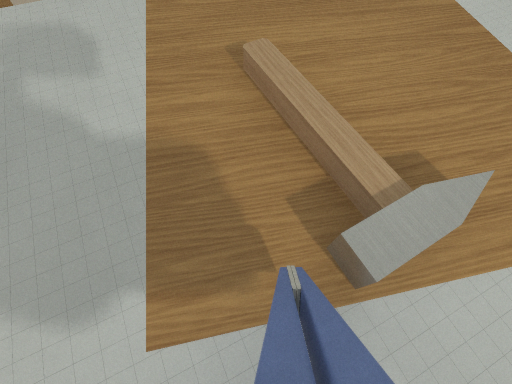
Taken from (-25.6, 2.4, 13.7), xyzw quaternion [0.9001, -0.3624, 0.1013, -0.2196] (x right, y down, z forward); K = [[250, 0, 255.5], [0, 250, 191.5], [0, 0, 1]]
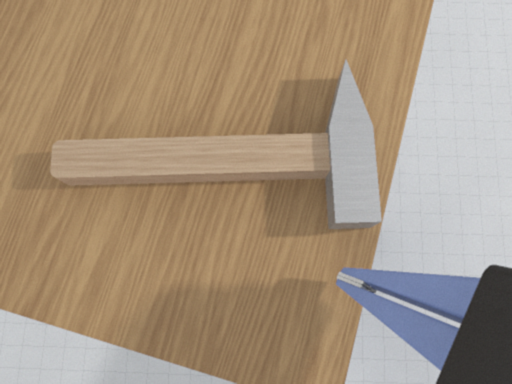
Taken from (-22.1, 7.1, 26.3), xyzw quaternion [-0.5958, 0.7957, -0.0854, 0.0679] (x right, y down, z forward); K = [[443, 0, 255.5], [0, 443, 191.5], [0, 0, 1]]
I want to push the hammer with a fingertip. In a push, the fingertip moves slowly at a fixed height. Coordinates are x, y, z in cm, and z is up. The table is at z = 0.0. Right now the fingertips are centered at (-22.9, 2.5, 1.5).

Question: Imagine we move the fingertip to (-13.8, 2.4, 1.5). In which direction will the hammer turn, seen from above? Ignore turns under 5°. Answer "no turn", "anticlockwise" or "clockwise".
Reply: clockwise
